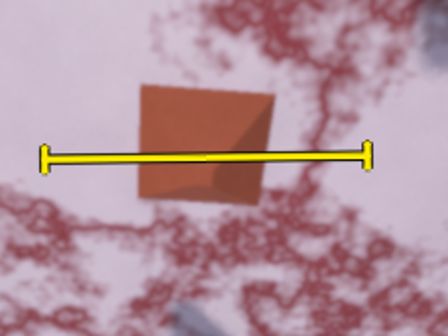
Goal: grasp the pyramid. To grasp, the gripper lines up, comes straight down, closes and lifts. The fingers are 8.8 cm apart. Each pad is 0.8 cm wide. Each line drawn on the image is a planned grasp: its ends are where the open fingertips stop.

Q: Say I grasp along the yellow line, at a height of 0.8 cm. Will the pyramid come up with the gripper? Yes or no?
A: No
